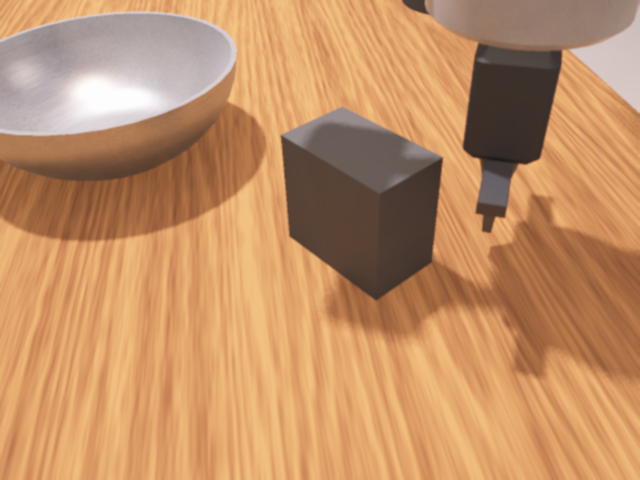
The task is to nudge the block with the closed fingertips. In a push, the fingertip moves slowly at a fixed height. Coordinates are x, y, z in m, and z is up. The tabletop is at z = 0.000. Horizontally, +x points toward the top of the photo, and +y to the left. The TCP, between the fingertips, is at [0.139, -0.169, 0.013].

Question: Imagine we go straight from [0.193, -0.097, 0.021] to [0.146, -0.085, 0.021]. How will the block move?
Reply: It slides, and turns counterclockwise by about 30° (seen from above).
